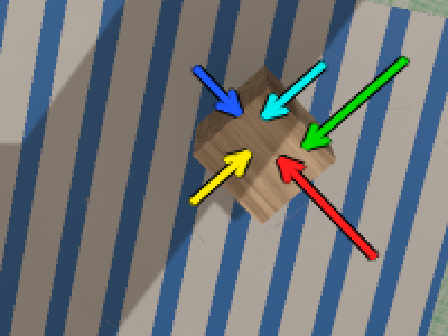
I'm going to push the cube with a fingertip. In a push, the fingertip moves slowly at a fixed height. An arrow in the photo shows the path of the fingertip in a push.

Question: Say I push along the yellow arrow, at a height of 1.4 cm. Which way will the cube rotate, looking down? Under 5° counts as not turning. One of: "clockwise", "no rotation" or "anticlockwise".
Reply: no rotation
